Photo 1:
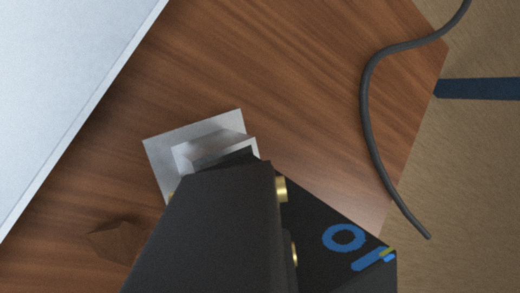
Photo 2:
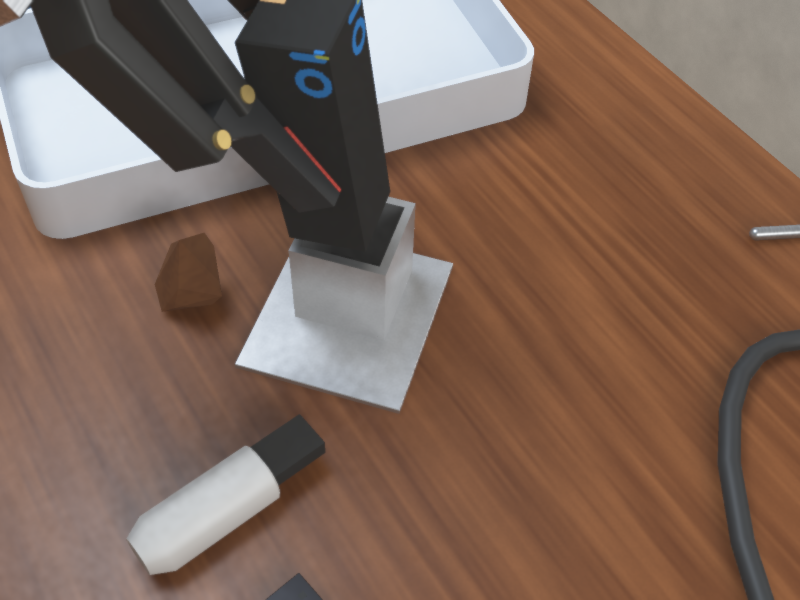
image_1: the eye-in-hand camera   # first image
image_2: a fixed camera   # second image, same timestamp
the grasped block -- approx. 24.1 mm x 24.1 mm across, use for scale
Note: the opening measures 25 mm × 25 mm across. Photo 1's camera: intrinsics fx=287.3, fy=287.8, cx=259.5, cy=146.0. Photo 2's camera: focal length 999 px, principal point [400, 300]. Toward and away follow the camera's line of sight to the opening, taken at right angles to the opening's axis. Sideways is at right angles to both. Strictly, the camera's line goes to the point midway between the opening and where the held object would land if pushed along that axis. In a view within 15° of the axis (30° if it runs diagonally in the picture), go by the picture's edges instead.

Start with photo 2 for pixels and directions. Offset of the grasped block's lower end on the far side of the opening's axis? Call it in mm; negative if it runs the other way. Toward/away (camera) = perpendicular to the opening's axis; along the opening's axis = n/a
1.2

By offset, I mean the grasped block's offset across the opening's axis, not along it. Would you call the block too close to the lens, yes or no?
No

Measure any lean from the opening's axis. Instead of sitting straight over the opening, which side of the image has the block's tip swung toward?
Right

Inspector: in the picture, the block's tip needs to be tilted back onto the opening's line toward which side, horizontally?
Left

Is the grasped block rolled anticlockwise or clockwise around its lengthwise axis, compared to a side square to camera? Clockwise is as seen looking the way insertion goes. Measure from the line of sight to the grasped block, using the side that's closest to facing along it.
Clockwise

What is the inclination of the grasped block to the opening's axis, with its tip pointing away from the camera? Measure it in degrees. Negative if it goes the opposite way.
1

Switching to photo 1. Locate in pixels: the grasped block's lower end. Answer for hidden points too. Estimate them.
[229, 186]

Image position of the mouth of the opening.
[233, 180]

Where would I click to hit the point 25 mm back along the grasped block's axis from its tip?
[254, 213]

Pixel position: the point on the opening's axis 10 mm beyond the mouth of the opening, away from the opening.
[244, 186]

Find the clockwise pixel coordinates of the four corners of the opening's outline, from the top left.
[199, 165], [251, 144], [263, 193], [215, 217]

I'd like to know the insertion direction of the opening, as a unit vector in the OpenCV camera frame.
[-0.51, -0.17, 0.84]

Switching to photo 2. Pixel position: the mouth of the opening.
[353, 226]

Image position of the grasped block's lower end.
[340, 215]

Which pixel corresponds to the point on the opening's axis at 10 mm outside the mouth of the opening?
[352, 203]

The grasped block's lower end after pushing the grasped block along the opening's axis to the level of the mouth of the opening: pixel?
[341, 223]

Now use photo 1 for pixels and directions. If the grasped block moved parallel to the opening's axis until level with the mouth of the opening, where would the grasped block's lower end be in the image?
[225, 184]

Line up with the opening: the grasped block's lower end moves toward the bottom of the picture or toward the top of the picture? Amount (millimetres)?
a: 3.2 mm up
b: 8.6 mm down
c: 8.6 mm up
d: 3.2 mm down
a
